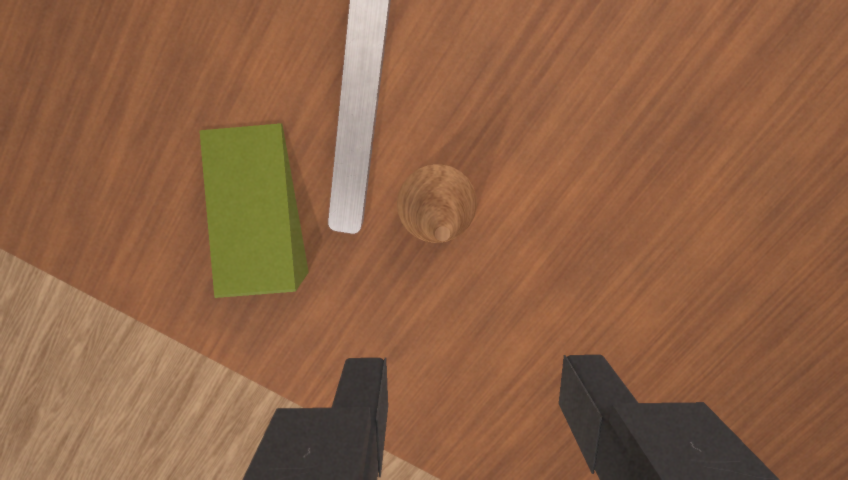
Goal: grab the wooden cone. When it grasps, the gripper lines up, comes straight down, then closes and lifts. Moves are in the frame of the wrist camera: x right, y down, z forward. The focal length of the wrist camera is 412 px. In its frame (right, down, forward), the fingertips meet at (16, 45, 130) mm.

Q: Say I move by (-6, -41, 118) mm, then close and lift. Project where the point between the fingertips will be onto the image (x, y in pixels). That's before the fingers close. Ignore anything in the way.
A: (441, 246)

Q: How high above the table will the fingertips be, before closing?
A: 68 mm

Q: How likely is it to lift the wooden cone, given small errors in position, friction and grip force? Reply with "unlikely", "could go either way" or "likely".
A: could go either way
